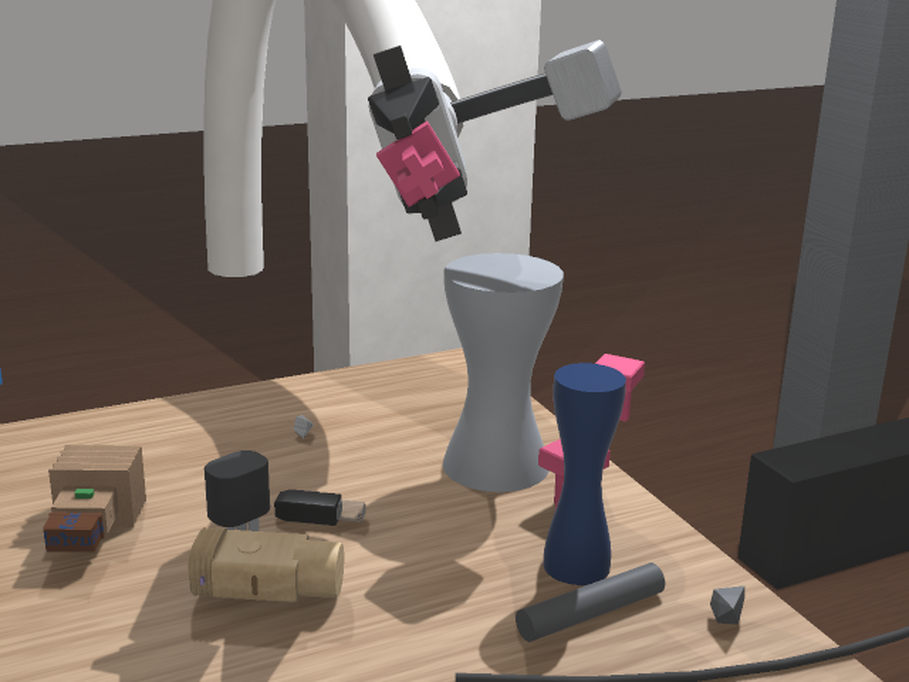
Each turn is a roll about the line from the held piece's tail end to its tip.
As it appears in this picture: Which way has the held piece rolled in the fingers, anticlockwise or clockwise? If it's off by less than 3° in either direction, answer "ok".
Anticlockwise
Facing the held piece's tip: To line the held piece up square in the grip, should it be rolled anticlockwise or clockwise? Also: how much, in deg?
Clockwise, 14°
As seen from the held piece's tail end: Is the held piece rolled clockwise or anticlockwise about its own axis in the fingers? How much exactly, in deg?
Clockwise, 14°
